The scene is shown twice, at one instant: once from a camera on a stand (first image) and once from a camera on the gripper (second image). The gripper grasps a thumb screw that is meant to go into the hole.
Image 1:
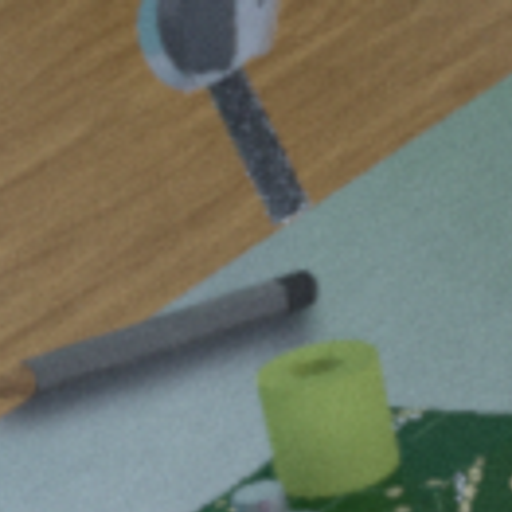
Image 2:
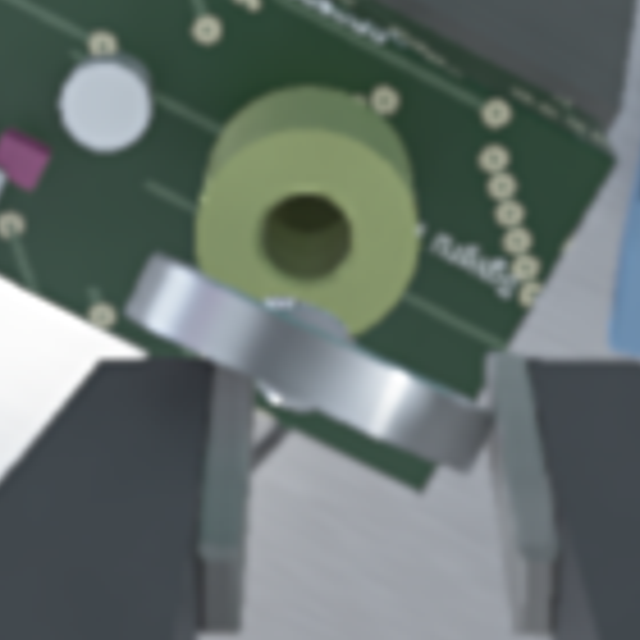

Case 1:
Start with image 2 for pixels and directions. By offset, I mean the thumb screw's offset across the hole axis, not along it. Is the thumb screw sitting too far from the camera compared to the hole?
Yes

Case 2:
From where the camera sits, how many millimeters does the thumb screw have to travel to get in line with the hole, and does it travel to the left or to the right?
1 mm, to the right

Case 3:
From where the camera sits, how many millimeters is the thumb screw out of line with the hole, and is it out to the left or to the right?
1 mm, to the left

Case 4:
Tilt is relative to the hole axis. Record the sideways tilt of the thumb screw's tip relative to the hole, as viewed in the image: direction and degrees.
Left, 4°

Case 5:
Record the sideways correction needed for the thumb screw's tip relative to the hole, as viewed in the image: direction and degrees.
Right, 4°

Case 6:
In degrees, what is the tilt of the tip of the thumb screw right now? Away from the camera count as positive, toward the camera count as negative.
+16°

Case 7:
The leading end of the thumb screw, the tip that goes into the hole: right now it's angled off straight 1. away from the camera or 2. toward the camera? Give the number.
1
